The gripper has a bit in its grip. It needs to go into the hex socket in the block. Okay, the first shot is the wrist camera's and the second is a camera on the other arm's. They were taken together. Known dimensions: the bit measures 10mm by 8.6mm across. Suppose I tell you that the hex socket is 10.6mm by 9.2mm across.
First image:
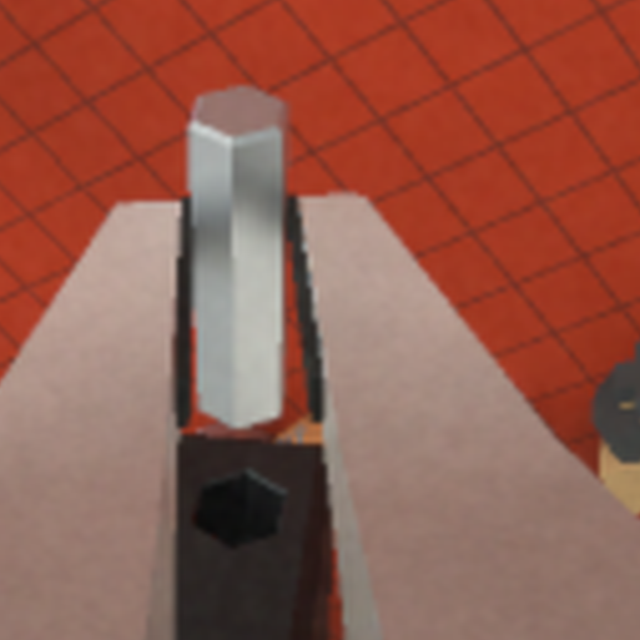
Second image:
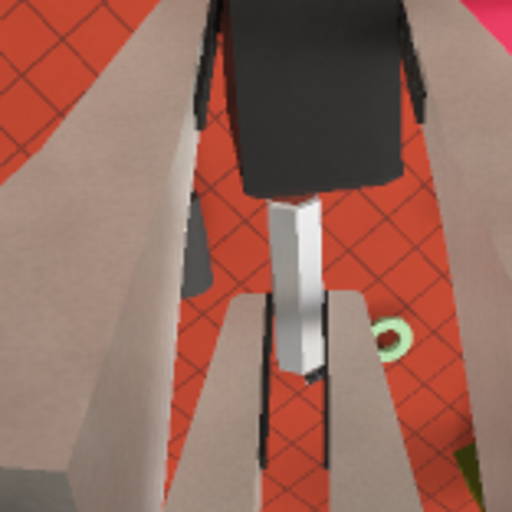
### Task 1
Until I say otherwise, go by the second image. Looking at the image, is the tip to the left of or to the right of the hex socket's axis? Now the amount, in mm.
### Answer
Left, 0.4 mm
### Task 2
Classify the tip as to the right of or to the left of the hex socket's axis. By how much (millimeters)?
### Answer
Left, 0.4 mm
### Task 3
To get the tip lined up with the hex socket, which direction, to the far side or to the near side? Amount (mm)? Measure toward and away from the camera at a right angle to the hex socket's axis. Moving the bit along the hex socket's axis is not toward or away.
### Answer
Near side, 5.6 mm
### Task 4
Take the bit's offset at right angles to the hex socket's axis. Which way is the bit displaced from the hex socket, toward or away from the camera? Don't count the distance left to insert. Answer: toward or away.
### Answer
away
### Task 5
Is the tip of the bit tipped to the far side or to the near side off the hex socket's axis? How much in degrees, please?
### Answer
Near side, 3°
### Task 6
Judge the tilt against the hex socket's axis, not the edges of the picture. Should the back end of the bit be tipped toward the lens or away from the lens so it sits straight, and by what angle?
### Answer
Toward the lens, 3°
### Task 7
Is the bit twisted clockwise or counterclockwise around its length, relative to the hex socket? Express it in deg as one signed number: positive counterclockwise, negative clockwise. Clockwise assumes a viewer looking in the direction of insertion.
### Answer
0
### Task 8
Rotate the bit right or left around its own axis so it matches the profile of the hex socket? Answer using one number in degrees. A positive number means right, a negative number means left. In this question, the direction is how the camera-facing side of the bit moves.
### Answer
0
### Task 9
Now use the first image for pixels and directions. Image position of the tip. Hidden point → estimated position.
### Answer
[242, 399]
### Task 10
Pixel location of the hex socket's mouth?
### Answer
[239, 508]
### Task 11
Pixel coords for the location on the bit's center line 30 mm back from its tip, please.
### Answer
[239, 174]
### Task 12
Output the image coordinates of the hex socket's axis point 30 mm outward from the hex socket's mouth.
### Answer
[232, 316]
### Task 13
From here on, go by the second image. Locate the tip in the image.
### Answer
[292, 193]
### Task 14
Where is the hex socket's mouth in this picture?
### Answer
[291, 144]
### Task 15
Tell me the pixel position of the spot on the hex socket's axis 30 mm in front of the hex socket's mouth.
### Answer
[301, 299]
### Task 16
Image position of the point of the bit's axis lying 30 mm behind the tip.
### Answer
[298, 331]
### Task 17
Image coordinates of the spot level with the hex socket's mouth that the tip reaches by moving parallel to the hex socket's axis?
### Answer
[288, 131]
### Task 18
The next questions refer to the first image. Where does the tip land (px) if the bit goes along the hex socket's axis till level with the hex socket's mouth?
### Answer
[244, 469]
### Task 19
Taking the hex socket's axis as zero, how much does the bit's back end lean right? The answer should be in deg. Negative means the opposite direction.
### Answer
1
